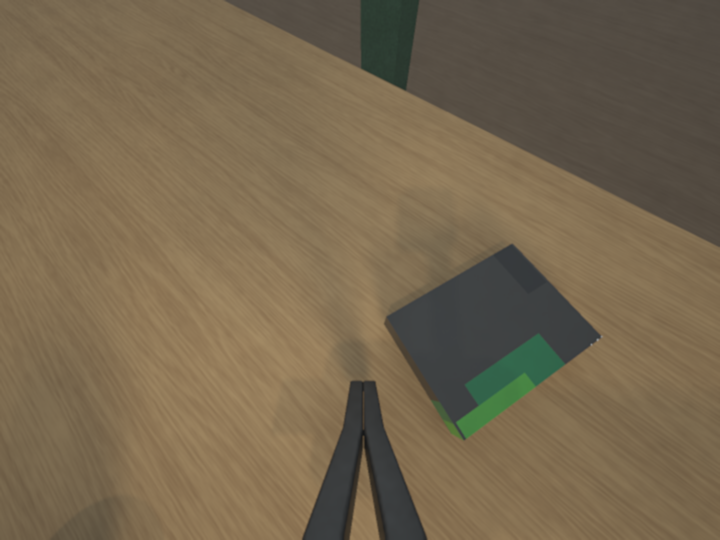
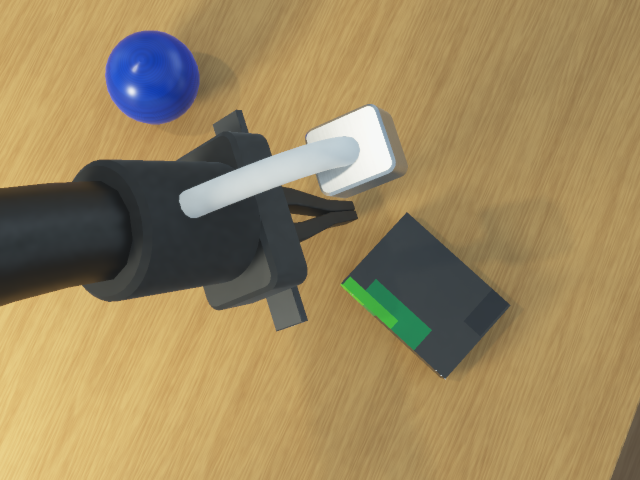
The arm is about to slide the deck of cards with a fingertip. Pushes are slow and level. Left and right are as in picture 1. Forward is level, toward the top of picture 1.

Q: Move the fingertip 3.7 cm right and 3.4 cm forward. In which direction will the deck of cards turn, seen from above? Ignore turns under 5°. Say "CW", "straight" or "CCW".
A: CW
